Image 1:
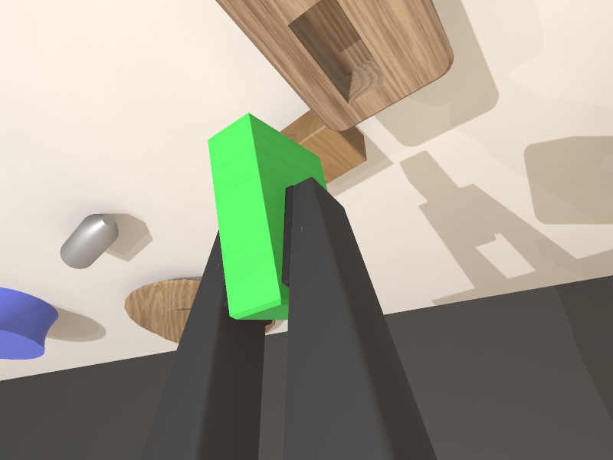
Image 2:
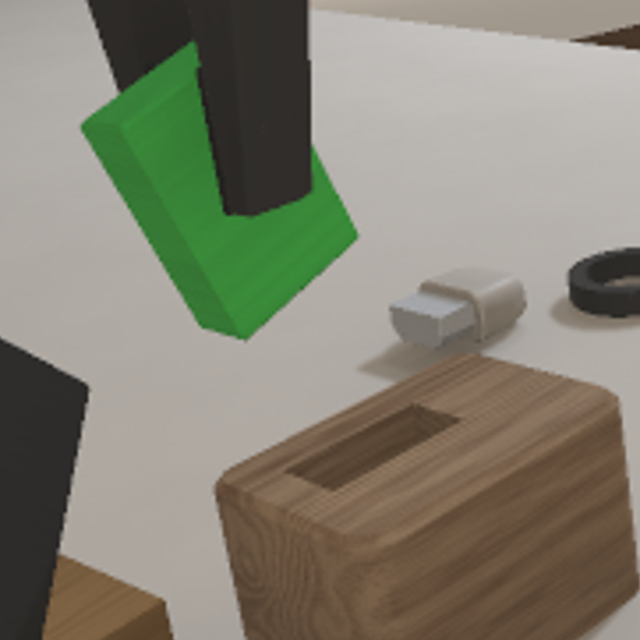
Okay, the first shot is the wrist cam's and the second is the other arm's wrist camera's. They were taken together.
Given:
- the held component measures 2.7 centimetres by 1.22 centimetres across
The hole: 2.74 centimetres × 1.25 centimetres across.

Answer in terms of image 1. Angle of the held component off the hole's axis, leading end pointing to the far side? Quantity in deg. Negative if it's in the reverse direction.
-16
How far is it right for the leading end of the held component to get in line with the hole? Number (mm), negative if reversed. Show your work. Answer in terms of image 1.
Leading end at (267, 146), hole at (340, 54)
Gap along the axis ≈ 22.7 mm
Pushed straight in, it lands at (272, 90)
Its miss has a component of 67.9 px left
Scale that way ≈ 3.8 px/mm
Offset = 67.9 / 3.8 = 17.9 mm
Answer: 17.9
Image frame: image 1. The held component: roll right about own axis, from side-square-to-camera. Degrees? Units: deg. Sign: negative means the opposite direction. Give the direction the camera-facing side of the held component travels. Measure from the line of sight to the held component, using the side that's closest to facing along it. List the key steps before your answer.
Across its leading end, its midline runs from (251, 156) to (285, 136)
Square to the camera, that would run from (245, 150) to (289, 142)
So it's rolled about 34° left
Answer: -34
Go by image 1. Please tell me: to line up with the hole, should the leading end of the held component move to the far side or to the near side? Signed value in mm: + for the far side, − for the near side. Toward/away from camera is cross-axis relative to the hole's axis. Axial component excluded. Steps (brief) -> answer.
Image 1: leading end at (267, 146), hole at (340, 54)
Image 2: leading end at (282, 285), hole at (375, 444)
Let g be the gap along the axis, d the offset away from image 1's camera, and s the offset to the right in image 1
s ≈ -17.9 mm
In image 1 it looks 17.7 mm out along the axis: 0.5 g + 0.86 d + 0.14 s = 17.7
In image 2 it looks 28.1 mm out along the axis: 0.9 g - 0.43 s = 28.1
Solving: g = 22.7 mm, d = 10.3 mm
Answer: -10.3
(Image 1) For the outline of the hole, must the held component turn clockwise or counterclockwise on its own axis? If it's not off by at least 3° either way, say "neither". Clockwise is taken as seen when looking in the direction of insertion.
neither
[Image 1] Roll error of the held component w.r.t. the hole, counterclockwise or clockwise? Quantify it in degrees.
0°
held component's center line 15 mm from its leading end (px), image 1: (278, 202)
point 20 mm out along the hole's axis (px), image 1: (345, 102)
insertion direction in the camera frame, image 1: [0.00, -0.80, 0.60]
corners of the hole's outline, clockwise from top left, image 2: (282, 471), (412, 403), (464, 419), (333, 491)
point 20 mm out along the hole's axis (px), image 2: (354, 326)
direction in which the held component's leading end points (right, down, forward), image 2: [0.36, 0.79, 0.49]
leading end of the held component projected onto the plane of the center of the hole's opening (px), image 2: (306, 411)
